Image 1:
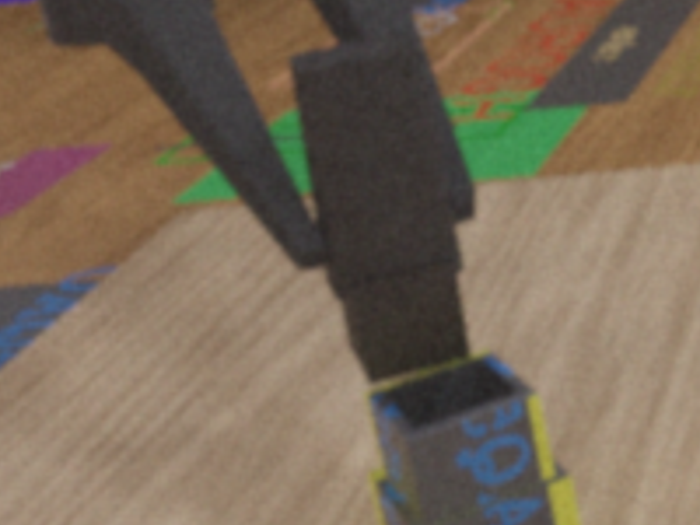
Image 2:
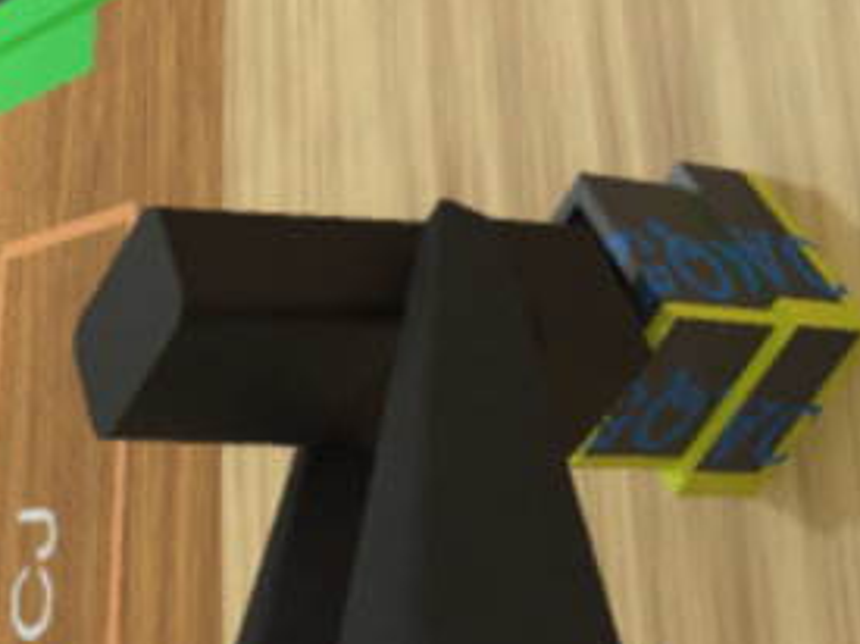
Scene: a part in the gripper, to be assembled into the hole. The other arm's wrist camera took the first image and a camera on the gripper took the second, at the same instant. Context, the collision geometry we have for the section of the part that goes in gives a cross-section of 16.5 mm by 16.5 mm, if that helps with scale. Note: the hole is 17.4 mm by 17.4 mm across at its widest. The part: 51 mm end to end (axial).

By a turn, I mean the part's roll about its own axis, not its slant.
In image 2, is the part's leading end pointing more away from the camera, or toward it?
away
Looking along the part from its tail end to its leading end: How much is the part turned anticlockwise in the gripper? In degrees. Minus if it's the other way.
-6
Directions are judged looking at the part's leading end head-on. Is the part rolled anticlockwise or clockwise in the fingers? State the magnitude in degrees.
anticlockwise, 6 deg
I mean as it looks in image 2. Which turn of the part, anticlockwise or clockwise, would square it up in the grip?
anticlockwise
